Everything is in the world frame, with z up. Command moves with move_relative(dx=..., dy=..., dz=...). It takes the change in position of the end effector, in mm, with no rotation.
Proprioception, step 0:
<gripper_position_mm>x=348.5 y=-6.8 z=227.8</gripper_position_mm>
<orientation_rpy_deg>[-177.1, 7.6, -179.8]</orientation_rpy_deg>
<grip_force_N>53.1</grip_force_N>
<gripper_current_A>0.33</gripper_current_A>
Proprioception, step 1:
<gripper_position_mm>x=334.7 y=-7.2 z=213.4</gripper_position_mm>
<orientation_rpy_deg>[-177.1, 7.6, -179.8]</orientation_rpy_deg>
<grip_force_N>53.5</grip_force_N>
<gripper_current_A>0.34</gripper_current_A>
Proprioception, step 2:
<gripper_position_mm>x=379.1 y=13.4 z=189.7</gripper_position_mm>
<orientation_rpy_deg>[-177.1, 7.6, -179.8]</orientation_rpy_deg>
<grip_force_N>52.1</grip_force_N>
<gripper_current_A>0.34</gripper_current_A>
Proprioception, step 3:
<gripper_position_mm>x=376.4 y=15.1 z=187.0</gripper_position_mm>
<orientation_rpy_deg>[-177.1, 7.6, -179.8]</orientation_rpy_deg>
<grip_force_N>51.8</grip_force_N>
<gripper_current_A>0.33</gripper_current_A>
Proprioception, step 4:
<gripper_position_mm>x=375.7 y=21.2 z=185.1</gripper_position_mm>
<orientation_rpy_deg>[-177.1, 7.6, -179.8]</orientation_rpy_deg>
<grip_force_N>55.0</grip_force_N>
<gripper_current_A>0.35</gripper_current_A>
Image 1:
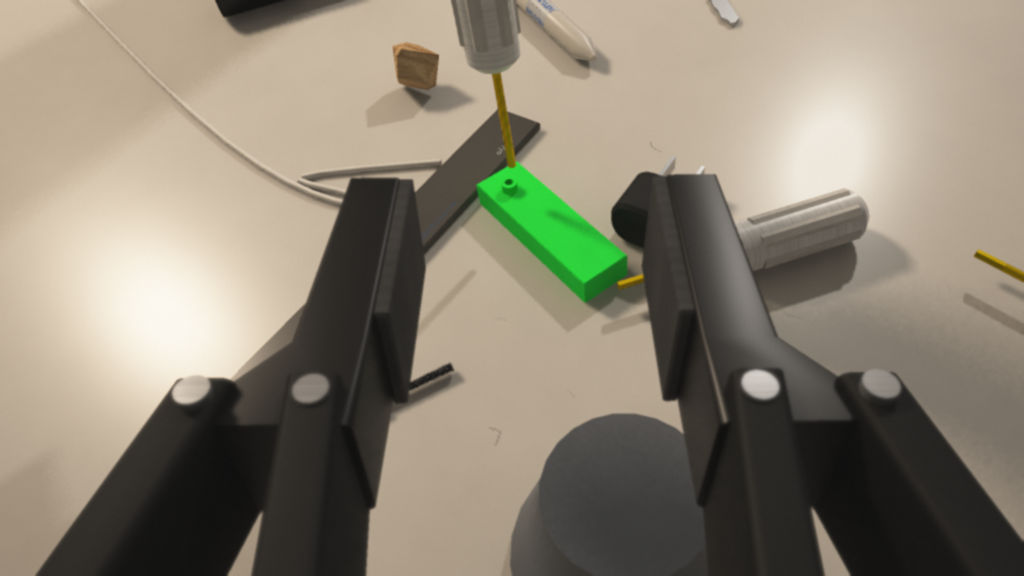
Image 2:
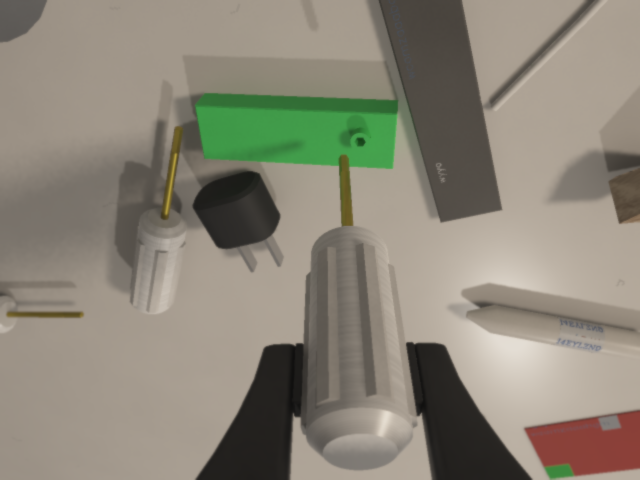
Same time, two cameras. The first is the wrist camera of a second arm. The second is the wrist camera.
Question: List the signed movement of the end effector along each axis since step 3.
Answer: x=-0.7 y=6.1 z=-1.9

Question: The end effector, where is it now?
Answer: x=375.7 y=21.2 z=185.1

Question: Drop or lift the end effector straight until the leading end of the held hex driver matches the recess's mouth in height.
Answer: move_relative(dx=0.0, dy=0.0, dz=-11.5)
